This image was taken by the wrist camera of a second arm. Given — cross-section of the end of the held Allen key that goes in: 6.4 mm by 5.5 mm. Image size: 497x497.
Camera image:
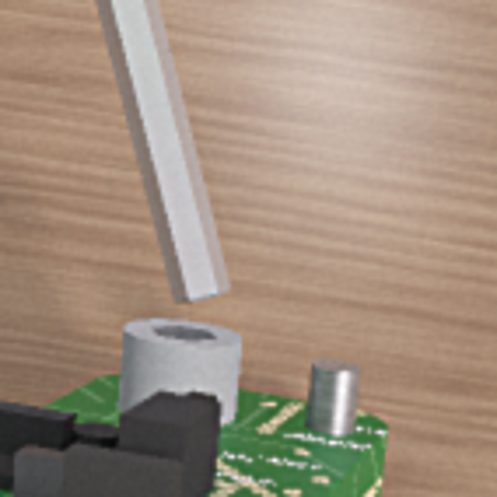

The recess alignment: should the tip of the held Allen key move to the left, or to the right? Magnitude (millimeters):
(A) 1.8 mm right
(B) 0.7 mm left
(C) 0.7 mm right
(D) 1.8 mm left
D

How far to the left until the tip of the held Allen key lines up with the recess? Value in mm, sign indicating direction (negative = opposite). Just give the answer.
1.8

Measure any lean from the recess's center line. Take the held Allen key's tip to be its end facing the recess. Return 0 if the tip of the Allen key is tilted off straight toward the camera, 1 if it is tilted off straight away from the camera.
0

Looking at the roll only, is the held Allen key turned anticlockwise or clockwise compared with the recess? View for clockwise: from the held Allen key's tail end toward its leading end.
anticlockwise

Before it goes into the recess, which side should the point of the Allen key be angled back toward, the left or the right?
It should be angled back toward the left.

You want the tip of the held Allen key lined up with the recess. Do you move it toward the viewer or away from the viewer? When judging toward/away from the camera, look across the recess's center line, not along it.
toward

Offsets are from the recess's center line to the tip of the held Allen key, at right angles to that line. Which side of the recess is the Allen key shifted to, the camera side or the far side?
The far side, 7.6 mm.

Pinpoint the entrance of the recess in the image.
(183, 333)

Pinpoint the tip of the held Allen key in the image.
(203, 297)

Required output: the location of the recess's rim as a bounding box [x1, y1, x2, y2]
[151, 325, 215, 341]

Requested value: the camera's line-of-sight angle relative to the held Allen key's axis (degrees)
85°

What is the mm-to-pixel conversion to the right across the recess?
9.6

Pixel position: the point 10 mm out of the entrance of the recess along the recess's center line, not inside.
(191, 240)

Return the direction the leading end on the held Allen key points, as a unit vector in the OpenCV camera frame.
[0.20, 0.95, 0.25]

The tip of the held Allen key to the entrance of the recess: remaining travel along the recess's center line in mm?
2.5 mm

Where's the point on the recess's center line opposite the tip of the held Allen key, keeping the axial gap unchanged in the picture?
(185, 310)

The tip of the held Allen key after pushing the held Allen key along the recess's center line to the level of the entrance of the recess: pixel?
(201, 319)
